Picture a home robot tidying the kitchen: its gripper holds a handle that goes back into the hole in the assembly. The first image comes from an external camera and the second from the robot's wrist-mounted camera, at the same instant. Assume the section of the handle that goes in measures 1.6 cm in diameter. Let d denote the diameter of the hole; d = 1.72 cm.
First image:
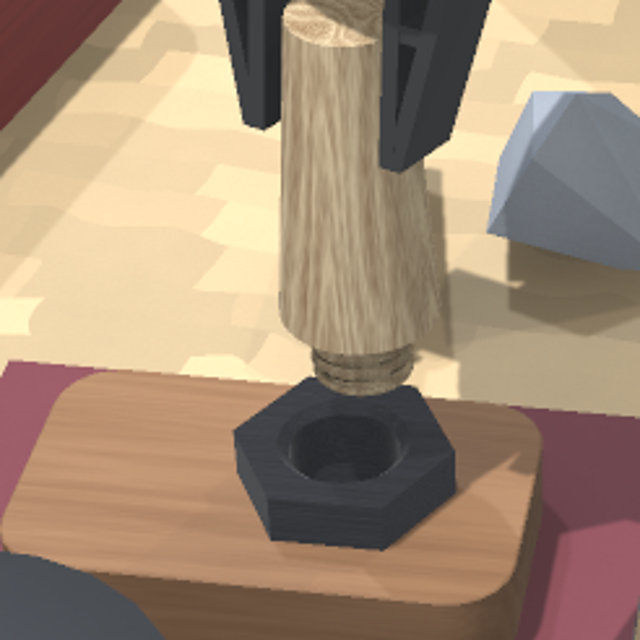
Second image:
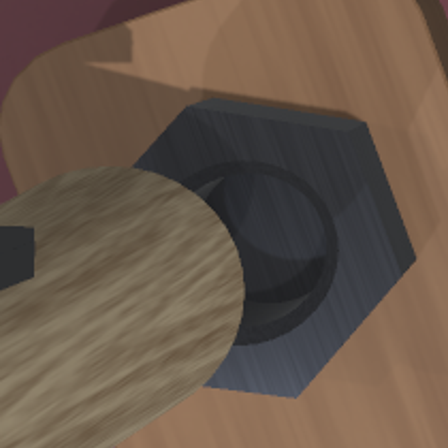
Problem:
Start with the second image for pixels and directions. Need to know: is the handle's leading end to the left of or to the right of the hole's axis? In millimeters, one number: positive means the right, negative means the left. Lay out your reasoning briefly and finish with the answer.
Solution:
Leading end at (154, 267), hole at (241, 253)
Gap along the axis ≈ 11.5 mm
Pushed straight in, it lands at (195, 242)
Its miss has a component of 46.7 px to the left
Scale that way ≈ 9.55 px/mm
Offset = 46.7 / 9.55 = 4.9 mm
=> -4.9
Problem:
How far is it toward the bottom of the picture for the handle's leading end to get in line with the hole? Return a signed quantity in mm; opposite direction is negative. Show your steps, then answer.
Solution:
Leading end at (154, 267), hole at (241, 253)
Gap along the axis ≈ 11.5 mm
Pushed straight in, it lands at (195, 242)
Its miss has a component of 11.7 px toward the top of the picture
Scale that way ≈ 9.0 px/mm
Offset = 11.7 / 9.0 = 1.3 mm
=> 1.3
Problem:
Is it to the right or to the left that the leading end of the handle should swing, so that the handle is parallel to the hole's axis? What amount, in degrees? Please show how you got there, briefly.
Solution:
Leading end at (154, 267)
30 mm back along its center line: (7, 355)
If it were straight, that would be at (7, 355)
The difference has a component of 0.0 px to the right
At about 13.65 px/mm, that's 0.0 / 13.65 = 0.0 mm
Its back end leans asin(0.0 / 30) = 0° that way
=> 0°
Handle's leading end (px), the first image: (363, 367)
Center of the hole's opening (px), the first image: (343, 440)
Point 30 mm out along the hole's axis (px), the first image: (333, 282)
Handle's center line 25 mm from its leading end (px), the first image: (356, 231)
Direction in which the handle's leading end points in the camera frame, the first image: [-0.03, 0.75, 0.67]
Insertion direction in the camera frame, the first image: [-0.03, 0.75, 0.67]
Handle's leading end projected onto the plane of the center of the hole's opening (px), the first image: (367, 425)
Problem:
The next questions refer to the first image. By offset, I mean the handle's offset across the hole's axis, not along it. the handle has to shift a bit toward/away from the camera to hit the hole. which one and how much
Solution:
toward, 3.4 mm
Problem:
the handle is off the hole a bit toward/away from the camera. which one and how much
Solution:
away, 3.4 mm
